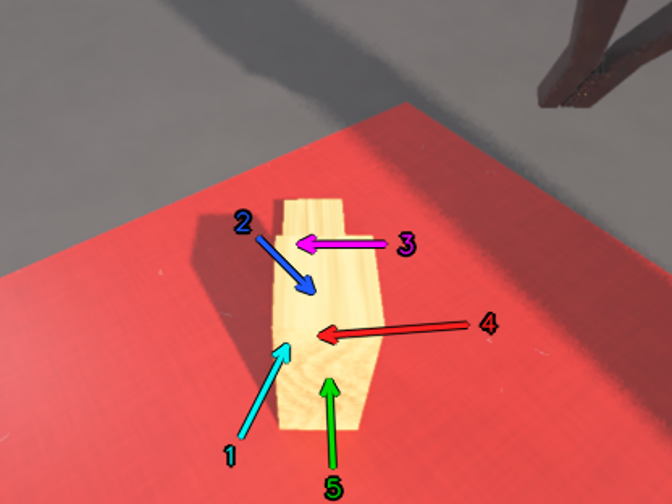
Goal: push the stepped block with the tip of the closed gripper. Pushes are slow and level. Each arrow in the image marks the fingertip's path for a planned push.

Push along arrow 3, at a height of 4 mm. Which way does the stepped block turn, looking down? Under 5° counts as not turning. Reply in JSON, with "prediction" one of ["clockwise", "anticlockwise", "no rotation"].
{"prediction": "anticlockwise"}
